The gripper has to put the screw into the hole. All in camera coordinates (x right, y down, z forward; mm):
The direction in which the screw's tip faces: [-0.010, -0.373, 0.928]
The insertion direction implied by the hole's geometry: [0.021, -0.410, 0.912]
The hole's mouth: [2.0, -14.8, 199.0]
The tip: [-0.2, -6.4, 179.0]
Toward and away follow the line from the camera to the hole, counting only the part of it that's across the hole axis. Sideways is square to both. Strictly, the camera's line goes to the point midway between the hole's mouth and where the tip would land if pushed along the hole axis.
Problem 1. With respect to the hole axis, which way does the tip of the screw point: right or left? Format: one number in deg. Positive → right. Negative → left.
-2
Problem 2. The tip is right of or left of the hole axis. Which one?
left
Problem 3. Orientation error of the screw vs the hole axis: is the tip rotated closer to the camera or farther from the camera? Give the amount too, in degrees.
farther, 2 degrees
